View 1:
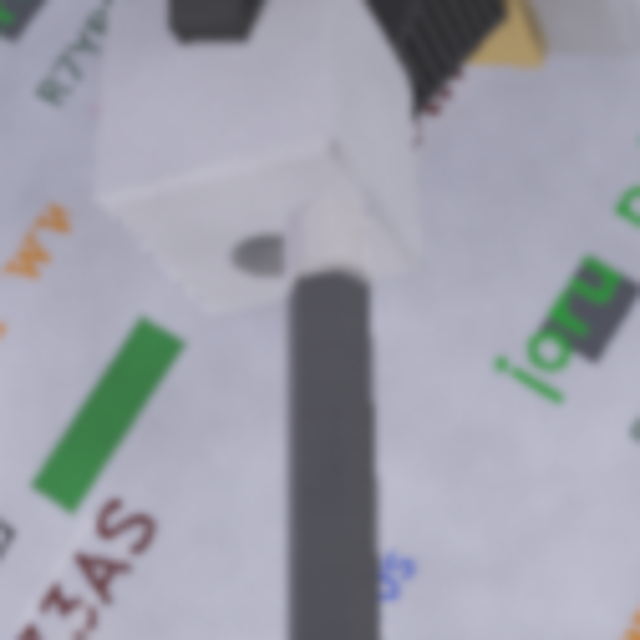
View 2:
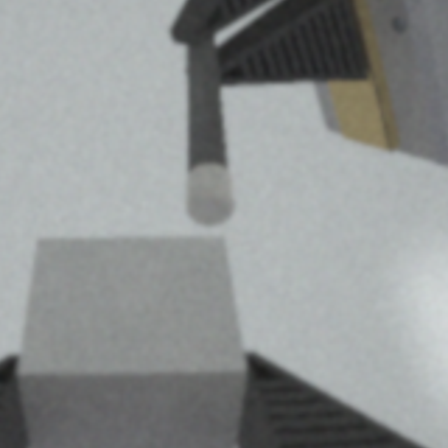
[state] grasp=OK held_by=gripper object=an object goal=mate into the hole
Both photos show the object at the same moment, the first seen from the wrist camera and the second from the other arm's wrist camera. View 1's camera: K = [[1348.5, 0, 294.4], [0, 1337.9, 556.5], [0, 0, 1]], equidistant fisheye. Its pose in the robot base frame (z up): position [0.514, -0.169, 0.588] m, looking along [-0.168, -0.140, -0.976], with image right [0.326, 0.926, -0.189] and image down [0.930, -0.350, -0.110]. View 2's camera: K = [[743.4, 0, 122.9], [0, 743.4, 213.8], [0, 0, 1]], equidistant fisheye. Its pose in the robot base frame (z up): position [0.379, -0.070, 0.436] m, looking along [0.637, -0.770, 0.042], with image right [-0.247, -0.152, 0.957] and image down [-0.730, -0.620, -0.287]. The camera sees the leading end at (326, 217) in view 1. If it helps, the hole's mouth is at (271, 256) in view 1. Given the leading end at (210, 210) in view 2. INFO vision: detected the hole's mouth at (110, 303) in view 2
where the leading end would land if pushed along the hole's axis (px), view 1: (324, 151)
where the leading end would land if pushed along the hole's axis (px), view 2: (215, 239)
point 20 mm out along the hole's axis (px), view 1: (273, 403)
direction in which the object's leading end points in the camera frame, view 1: [0.00, -0.93, 0.38]
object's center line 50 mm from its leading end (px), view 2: (203, 85)
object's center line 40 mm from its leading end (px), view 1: (333, 570)
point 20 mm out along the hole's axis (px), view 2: (111, 236)
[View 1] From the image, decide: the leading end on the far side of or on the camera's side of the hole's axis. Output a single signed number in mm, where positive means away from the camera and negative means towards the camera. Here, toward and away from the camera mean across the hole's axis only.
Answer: -22
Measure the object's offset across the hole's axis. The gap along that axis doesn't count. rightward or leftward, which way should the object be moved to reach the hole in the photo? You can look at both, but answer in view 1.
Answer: leftward
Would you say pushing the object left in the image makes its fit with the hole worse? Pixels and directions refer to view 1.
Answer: No
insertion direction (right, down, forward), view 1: [-0.02, -0.95, 0.32]
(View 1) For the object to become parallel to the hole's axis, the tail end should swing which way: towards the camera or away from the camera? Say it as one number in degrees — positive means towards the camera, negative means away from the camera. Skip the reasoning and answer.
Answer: -4
